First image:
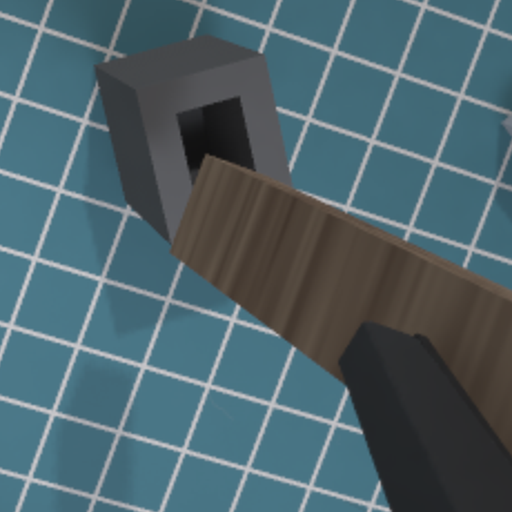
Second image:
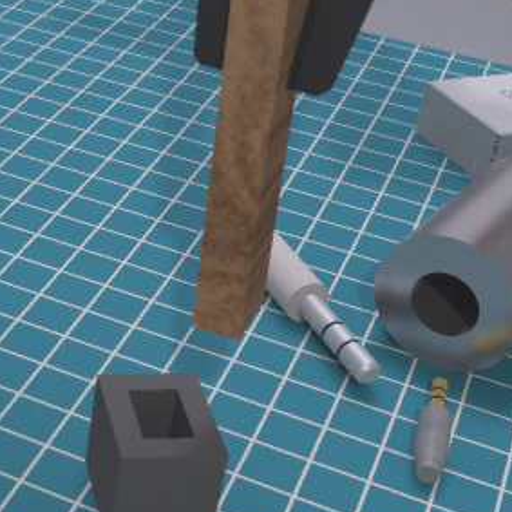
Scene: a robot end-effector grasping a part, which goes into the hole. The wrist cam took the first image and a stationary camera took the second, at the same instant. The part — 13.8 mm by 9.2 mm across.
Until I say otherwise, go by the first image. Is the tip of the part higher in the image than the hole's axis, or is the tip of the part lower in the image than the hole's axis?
Lower
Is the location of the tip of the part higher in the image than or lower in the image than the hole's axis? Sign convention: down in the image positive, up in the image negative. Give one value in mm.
2.4
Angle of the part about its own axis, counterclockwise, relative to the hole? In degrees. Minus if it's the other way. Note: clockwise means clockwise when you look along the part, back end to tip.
-35
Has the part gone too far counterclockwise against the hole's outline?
No
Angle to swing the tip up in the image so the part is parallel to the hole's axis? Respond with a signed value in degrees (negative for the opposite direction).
2
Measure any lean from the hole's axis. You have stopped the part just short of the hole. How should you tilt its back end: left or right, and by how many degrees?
Left, 3°
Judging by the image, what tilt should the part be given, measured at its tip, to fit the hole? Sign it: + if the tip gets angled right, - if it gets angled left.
3°
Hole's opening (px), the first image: (217, 150)
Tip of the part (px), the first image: (218, 214)
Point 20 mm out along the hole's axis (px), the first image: (274, 185)
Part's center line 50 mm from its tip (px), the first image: (470, 364)
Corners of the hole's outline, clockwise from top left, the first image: (175, 113), (239, 95), (259, 186), (196, 204)
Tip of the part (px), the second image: (228, 313)
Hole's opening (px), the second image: (160, 413)
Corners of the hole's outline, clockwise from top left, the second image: (127, 390), (177, 389), (195, 437), (143, 439)
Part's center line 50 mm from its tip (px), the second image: (260, 77)
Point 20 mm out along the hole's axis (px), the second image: (174, 332)
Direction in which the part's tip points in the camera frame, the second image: [0.00, 0.84, 0.55]
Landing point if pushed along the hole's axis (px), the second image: (208, 412)
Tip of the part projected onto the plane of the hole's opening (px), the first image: (157, 167)
